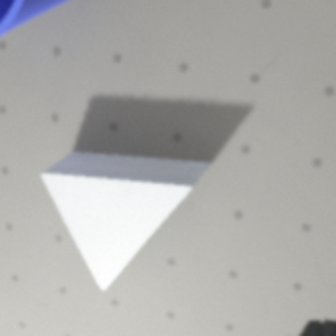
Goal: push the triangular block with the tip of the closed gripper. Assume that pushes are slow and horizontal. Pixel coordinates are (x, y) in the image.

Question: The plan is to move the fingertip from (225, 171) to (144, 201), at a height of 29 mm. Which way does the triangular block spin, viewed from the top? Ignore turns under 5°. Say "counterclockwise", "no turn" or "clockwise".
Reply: no turn
